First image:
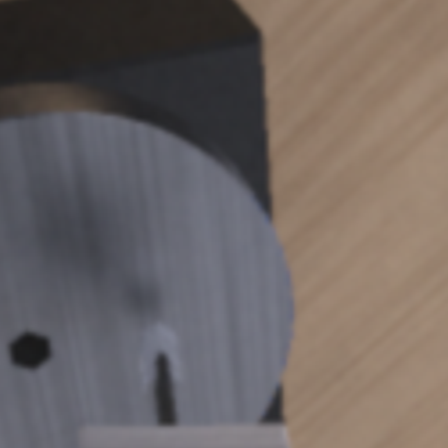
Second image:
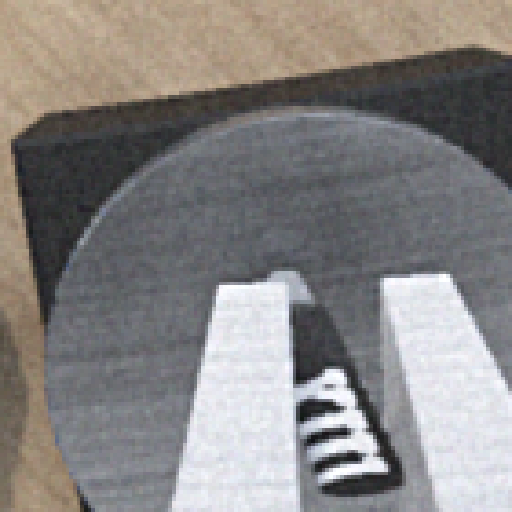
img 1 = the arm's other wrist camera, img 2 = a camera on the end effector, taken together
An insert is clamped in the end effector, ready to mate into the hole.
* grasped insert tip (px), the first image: (157,339)
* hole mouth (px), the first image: (30,351)
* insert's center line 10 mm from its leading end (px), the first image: (163,388)
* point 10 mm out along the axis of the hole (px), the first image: (37,393)
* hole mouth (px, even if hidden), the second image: (313,405)
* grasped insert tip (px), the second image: (283,288)
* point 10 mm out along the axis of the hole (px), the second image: (319,432)
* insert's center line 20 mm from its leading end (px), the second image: (310,354)
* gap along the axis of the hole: 4.9 mm
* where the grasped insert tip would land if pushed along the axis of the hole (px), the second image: (282,279)
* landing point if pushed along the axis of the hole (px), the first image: (151,319)
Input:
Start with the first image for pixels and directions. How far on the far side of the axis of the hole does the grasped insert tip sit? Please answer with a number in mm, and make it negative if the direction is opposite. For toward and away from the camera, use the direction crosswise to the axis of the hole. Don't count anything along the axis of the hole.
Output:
0.0
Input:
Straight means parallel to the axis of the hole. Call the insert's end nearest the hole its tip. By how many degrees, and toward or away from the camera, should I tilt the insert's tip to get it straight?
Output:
4 degrees, away from the camera.
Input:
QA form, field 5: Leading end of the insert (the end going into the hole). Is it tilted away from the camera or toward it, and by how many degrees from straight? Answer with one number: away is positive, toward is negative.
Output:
-4°
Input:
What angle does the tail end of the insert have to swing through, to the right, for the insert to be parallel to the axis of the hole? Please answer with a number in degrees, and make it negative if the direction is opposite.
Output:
+7
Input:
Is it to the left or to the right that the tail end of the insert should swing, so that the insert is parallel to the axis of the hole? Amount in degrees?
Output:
7° right
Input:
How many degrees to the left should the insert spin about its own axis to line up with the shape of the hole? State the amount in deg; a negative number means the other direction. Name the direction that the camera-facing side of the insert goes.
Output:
+6
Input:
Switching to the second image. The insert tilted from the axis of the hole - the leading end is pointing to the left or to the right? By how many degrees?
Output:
4° left
